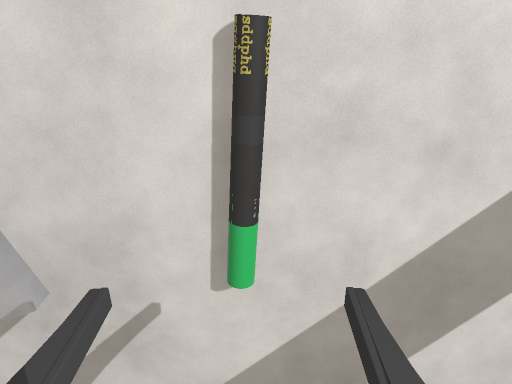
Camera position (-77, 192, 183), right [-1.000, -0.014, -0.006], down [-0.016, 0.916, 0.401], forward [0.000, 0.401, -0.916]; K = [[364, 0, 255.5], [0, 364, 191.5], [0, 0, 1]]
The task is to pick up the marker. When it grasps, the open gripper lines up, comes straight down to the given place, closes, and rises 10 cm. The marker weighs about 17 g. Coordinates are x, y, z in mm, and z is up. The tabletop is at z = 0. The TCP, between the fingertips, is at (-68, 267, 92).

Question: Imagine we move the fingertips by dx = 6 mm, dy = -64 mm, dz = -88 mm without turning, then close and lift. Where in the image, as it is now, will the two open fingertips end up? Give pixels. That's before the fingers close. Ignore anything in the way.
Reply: (147, 60) and (305, 59)

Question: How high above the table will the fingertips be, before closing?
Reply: 4 mm

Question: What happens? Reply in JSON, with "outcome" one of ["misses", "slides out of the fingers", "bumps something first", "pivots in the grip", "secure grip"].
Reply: {"outcome": "secure grip"}

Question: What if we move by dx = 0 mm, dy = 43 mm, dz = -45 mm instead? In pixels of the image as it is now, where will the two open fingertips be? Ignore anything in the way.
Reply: (159, 305) and (313, 305)

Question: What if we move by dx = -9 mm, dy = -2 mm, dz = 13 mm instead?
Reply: (123, 321) and (386, 321)

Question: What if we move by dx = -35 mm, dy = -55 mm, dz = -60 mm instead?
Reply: (232, 90) and (414, 88)
